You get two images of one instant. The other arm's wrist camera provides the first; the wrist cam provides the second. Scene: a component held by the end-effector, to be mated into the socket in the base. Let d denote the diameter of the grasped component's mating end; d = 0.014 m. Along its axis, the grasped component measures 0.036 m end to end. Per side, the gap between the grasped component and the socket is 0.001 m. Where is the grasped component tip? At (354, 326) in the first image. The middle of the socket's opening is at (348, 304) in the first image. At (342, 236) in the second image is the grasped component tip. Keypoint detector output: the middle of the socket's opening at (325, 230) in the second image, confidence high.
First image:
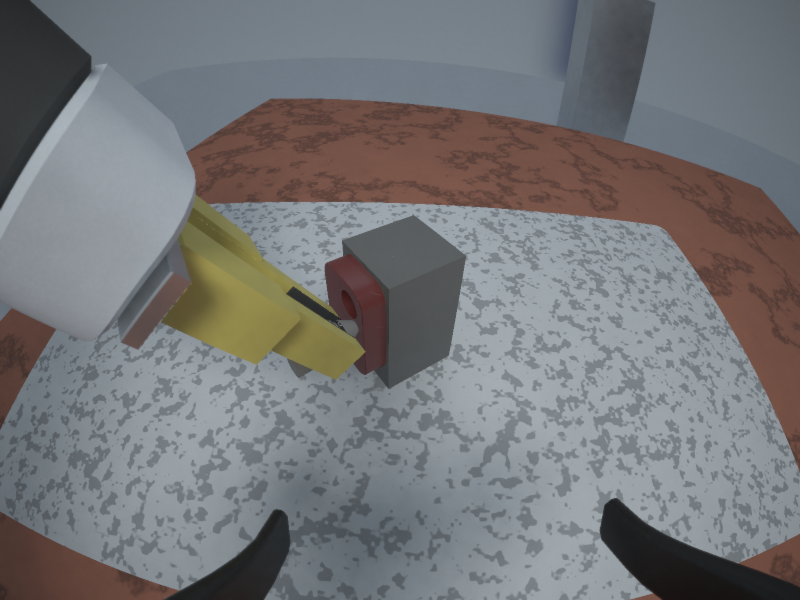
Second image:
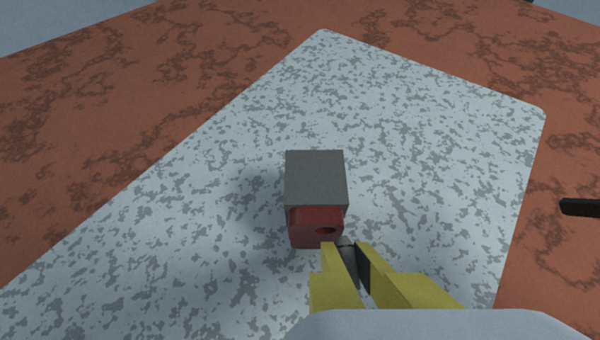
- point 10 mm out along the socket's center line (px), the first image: (331, 312)
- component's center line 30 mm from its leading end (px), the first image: (301, 355)
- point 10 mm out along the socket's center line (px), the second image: (326, 244)
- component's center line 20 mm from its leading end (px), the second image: (347, 265)
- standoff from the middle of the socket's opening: 3.7 mm
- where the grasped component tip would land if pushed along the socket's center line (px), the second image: (342, 231)
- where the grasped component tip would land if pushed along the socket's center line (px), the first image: (361, 323)

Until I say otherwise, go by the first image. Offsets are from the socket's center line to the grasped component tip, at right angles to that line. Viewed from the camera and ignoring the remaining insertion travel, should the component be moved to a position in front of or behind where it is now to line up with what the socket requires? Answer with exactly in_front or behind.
behind

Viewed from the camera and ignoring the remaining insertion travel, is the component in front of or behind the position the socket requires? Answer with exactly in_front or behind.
in_front

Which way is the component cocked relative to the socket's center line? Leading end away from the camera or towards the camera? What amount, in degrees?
away, 1.5°

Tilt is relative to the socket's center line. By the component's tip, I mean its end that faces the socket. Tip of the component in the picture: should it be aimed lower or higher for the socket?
lower

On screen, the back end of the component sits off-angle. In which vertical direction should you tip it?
Up

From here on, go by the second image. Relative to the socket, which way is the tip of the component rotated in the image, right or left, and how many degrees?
Left, 3.9 degrees

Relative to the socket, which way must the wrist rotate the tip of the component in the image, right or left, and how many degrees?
Right, 3.9 degrees
